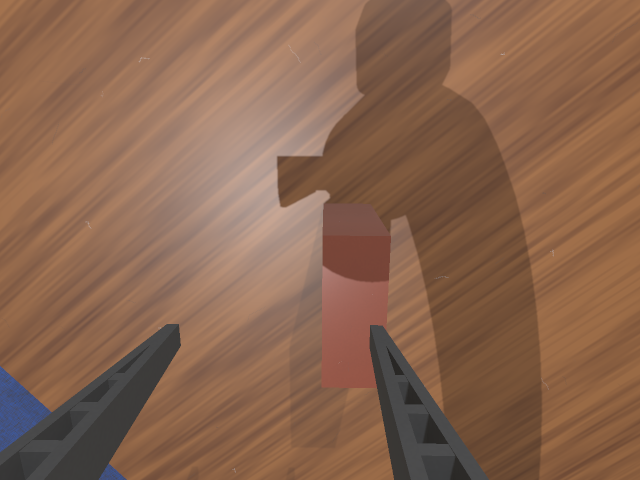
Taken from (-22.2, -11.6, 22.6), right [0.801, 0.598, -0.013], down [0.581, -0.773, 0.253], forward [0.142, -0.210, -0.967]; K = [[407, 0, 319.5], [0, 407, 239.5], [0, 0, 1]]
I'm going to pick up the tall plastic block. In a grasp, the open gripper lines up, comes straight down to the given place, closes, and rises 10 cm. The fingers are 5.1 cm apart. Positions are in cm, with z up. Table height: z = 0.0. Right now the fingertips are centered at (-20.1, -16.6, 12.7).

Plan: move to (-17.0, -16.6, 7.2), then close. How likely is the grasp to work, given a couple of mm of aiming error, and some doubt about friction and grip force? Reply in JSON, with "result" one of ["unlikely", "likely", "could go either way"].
{"result": "could go either way"}
